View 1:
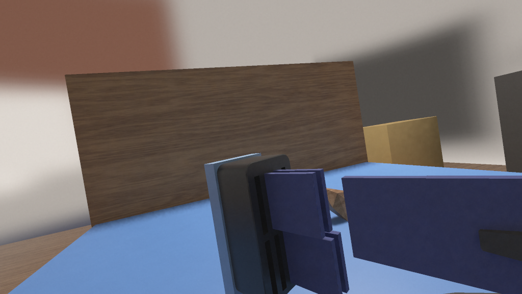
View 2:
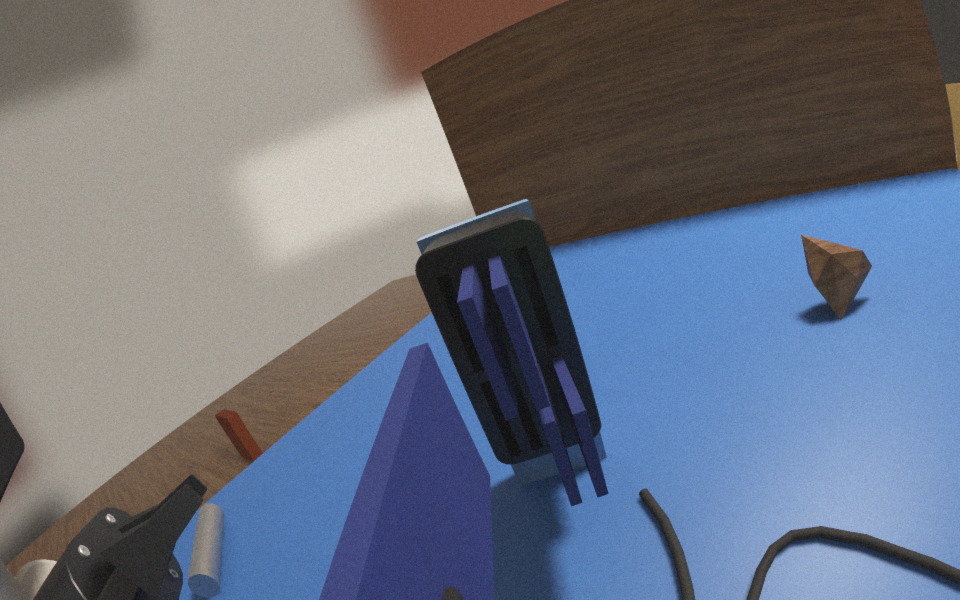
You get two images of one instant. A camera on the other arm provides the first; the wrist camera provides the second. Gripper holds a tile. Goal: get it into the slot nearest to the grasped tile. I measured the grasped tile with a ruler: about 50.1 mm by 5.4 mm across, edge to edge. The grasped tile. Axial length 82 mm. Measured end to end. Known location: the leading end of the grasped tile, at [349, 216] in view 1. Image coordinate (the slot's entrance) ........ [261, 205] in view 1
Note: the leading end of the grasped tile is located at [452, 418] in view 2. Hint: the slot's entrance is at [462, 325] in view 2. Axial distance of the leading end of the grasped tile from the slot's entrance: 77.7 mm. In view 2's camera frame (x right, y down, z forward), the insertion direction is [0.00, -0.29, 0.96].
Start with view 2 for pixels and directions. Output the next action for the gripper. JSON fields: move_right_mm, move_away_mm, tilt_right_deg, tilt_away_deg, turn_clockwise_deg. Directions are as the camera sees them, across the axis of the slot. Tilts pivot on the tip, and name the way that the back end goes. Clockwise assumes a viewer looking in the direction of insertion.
{"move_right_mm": 0.0, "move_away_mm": -0.1, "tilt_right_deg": 0, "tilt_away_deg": 0, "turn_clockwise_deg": 0}
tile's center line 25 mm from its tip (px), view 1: [393, 221]
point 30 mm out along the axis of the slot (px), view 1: [288, 208]
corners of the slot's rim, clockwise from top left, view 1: [254, 176], [259, 175], [268, 232], [263, 235]
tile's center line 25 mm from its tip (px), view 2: [447, 474]
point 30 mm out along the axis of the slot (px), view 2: [459, 351]
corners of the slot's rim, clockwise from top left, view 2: [436, 278], [448, 273], [487, 369], [475, 372]
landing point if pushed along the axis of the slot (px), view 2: [462, 325]
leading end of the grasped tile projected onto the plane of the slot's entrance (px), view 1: [261, 205]
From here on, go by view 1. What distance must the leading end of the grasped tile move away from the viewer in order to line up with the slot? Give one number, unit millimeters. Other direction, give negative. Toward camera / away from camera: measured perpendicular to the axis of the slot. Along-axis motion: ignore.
0
